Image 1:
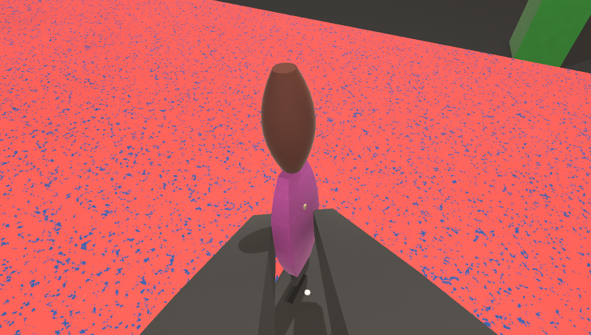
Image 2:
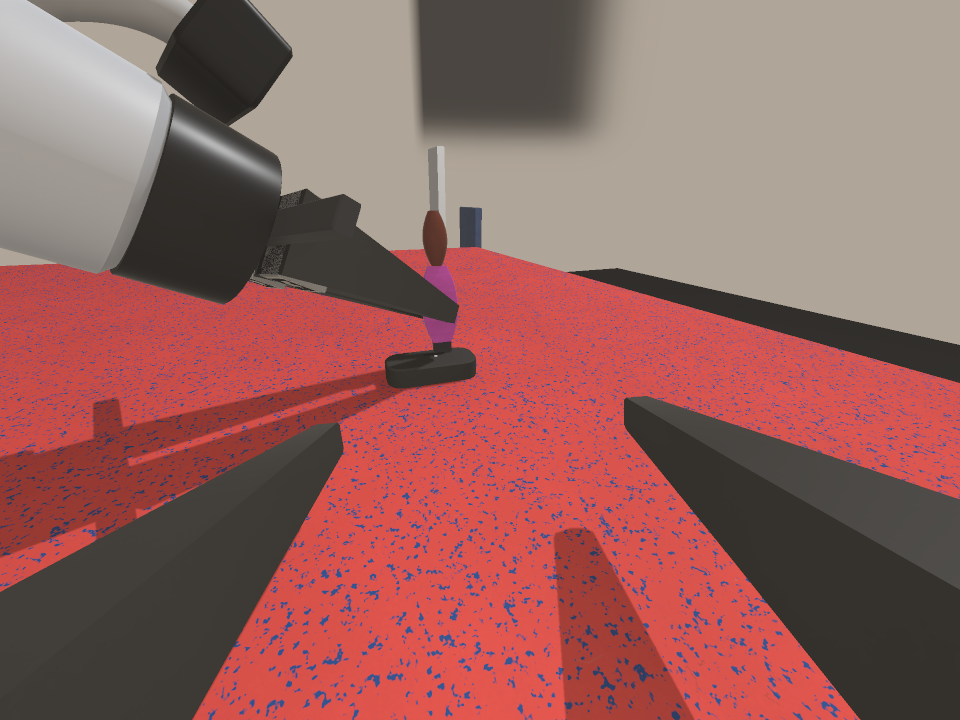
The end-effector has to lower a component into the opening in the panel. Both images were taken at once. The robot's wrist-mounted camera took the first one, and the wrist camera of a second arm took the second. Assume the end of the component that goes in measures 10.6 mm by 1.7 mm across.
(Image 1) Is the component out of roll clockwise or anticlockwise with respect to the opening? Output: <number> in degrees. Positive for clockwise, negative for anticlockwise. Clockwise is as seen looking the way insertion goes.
+2
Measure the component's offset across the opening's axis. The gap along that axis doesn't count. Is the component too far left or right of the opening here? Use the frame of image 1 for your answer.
right
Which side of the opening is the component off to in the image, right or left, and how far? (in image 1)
Right, 1.2 mm
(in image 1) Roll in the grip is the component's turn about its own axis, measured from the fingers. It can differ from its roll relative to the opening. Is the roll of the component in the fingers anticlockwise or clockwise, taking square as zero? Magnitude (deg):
31 degrees clockwise
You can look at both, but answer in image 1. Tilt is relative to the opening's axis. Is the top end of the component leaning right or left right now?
Left
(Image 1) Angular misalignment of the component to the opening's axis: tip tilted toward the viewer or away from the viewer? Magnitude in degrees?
2 degrees toward
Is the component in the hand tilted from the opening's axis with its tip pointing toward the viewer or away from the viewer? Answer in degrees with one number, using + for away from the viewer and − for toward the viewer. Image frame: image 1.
-2
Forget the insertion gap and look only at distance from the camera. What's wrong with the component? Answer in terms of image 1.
Too far from the camera.
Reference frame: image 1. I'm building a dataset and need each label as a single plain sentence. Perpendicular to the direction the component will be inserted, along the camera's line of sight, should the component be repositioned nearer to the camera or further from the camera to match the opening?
It should be repositioned nearer to the camera.
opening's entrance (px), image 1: (295, 287)
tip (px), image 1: (300, 274)
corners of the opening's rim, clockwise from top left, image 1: (298, 271), (306, 275), (292, 304), (284, 300)
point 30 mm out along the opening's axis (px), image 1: (302, 231)
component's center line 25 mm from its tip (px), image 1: (296, 225)
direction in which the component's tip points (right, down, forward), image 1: [0.06, 0.78, 0.62]
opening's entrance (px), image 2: (433, 353)
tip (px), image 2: (442, 351)
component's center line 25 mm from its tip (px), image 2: (439, 308)
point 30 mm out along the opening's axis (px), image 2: (432, 302)
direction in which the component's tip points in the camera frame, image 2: [0.04, 0.96, 0.28]
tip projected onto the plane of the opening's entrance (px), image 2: (442, 352)
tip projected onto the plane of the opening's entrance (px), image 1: (300, 274)
